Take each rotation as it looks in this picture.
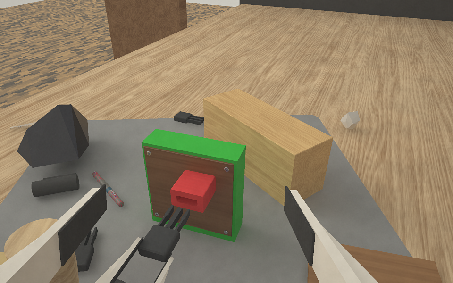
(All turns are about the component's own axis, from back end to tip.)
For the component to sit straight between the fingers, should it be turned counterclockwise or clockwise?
Clockwise
